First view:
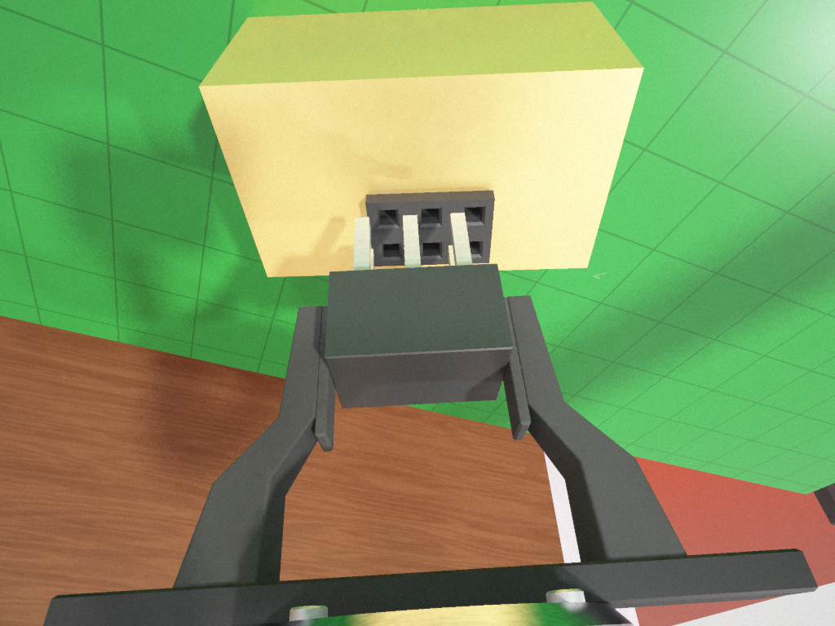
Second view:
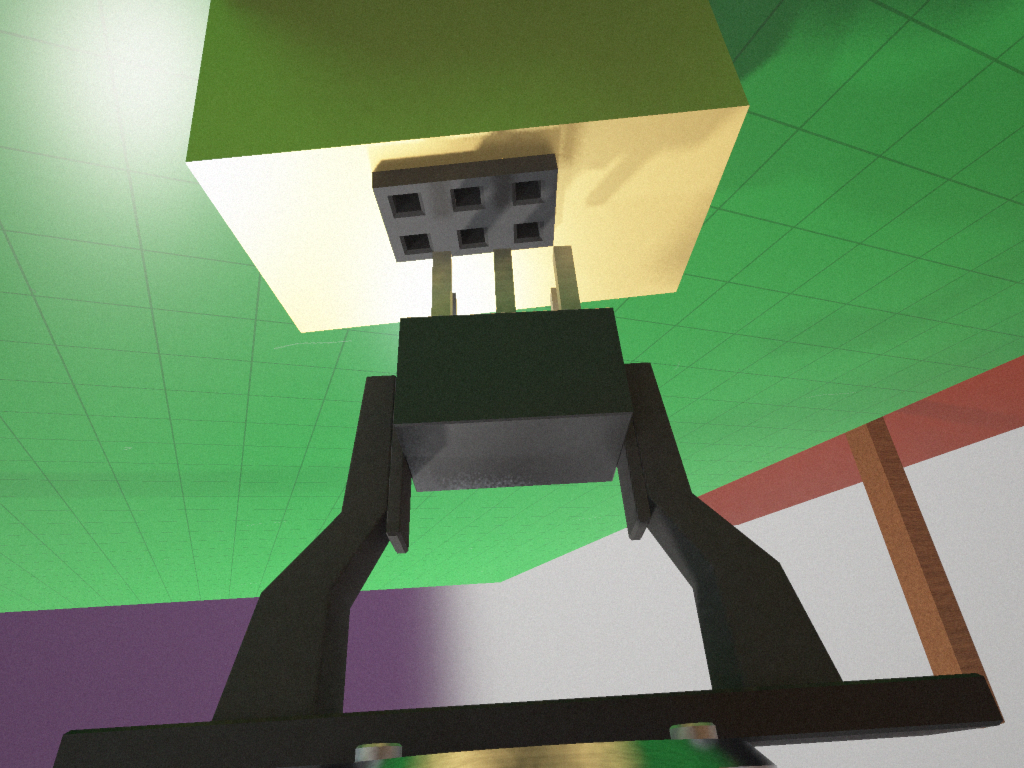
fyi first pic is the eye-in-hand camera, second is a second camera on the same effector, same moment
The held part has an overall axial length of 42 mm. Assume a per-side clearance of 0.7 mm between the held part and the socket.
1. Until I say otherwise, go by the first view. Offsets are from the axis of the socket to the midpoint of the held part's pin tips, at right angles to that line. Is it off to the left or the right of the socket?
left

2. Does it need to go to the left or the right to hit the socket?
right

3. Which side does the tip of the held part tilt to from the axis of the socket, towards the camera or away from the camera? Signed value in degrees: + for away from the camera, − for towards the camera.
-9

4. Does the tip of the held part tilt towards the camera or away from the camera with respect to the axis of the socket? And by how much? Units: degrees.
towards, 9 degrees

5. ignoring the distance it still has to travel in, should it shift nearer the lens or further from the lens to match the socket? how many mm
further from the lens, 7.1 mm

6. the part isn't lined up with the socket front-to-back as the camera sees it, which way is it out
forward, toward the camera

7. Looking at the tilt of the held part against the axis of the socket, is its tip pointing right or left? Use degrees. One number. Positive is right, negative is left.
-3

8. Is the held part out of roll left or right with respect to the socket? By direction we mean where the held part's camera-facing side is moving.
right

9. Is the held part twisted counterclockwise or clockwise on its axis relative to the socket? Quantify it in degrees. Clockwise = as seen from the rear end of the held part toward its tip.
clockwise, 2 degrees

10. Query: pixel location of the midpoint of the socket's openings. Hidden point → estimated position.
[430, 234]

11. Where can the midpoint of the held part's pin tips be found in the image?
[410, 236]

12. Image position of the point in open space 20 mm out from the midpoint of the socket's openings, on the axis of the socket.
[432, 283]

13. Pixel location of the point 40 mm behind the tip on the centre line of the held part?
[419, 372]

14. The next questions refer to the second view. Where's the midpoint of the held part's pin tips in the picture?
[502, 276]

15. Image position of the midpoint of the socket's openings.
[470, 219]

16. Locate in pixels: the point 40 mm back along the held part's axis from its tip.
[513, 445]

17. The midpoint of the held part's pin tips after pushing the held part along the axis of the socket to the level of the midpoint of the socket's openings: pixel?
[498, 239]

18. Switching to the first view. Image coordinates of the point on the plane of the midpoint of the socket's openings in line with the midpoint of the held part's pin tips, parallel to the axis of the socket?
[410, 214]
